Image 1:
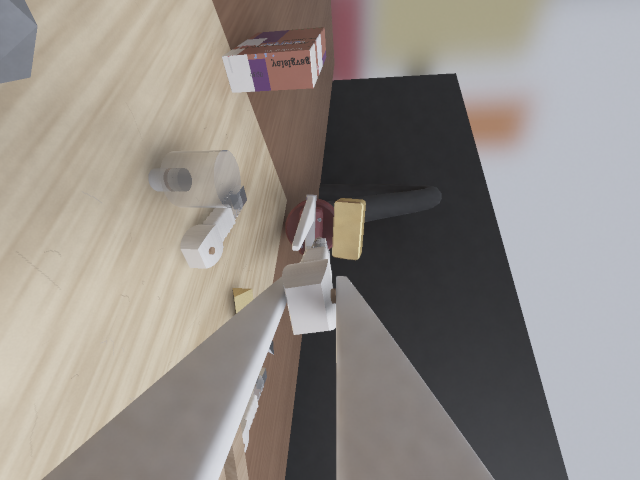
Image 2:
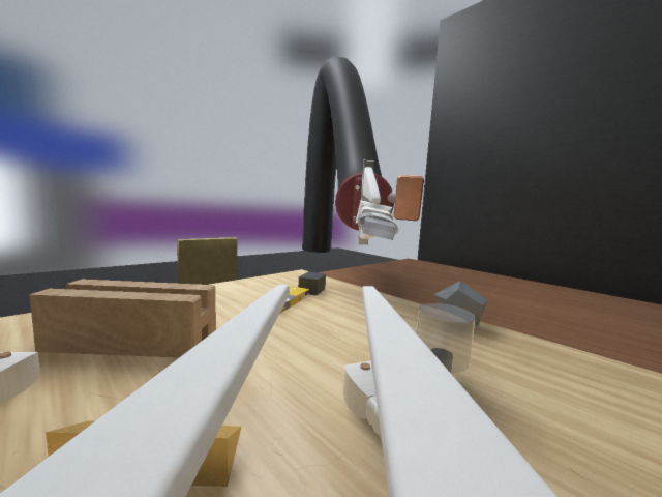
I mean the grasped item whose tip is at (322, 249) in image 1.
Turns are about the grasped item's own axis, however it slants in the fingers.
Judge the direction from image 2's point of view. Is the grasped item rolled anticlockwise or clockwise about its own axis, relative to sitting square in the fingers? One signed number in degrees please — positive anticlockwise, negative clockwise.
-9.6
